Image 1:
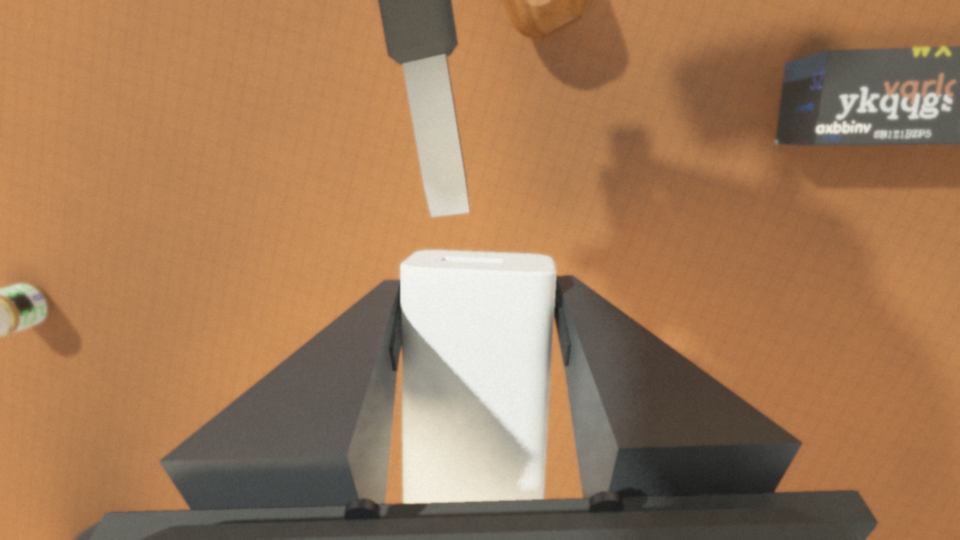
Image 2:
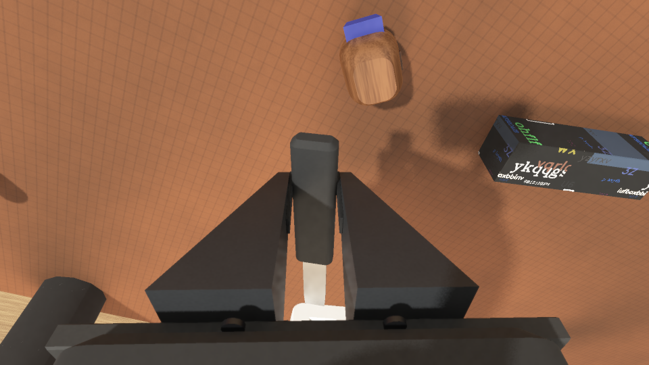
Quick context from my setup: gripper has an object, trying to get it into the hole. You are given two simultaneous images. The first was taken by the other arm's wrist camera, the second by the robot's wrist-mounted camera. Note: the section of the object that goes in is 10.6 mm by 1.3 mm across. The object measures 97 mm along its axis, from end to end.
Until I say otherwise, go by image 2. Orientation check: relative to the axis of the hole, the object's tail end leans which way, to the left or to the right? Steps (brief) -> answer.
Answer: Tip at [314, 304]
50 mm back along its center line: [314, 236]
If it were straight, that would be at [336, 237]
The difference has a component of 20.5 px to the left
At about 2.43 px/mm, that's 20.5 / 2.43 = 8.4 mm
Its tail end leans asin(8.4 / 50) = 10° that way, so its tip points to the right
So: Left

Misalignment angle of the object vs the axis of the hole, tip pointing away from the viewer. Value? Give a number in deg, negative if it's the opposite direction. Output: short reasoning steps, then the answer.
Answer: Tip at [314, 304]
50 mm back along its center line: [314, 236]
If it were straight, that would be at [336, 237]
The difference has a component of 4.8 px toward the viewer
At about 1.78 px/mm, that's 4.8 / 1.78 = 2.7 mm
Its tail end leans asin(2.7 / 50) = 3° that way, so its tip points away from the viewer
So: 3

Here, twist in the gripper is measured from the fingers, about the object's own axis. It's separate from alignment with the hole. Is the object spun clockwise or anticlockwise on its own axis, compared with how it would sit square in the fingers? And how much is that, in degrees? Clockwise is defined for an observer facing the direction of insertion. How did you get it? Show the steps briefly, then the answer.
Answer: Across its tip, its midline runs from [305, 302] to [324, 305]
Square in the fingers, that would run from [304, 304] to [324, 304]
So it's rolled about 11° clockwise
So: 11 deg clockwise

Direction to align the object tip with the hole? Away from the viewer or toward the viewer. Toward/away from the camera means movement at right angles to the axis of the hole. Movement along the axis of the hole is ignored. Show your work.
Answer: Image 2: tip at [314, 304], hole at [322, 322]
Image 1: tip at [450, 214], hole at [472, 259]
Let g be the gap along the axis, d the offset away from image 2's camera, and s the offset to the right in image 2
s ≈ -6.8 mm
In image 2 it looks 6.5 mm out along the axis: 0.52 g + 0.86 d + 0.03 s = 6.5
In image 1 it looks 10.9 mm out along the axis: 0.98 g + 0.19 d - 0.08 s = 10.9
Solving: g = 10.3 mm, d = 1.6 mm
So: Toward

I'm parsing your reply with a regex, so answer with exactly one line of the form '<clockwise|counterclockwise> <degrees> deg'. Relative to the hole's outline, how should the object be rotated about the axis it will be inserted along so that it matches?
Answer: counterclockwise 11 deg

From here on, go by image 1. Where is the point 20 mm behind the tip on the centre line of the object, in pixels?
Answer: [436, 129]

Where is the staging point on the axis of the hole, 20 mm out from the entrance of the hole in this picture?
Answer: [474, 174]

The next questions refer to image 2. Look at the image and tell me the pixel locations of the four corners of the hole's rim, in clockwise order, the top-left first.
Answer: [310, 318], [334, 320], [335, 327], [310, 325]

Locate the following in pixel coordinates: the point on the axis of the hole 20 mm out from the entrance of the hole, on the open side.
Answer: [330, 300]

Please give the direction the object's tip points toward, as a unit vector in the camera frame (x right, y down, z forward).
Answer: [-0.02, 0.78, 0.63]

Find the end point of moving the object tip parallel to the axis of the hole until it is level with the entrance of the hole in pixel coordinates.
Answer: [311, 315]

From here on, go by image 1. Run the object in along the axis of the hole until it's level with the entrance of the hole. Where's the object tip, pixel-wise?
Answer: [450, 255]

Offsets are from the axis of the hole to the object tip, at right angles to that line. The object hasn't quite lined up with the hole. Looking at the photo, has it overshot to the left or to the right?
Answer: It has overshot to the left.

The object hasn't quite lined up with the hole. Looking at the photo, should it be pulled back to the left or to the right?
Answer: It should be pulled back to the right.

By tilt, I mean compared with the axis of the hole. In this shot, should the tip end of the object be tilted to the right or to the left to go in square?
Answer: It should be tilted to the left.

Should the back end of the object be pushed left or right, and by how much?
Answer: Right, 10°
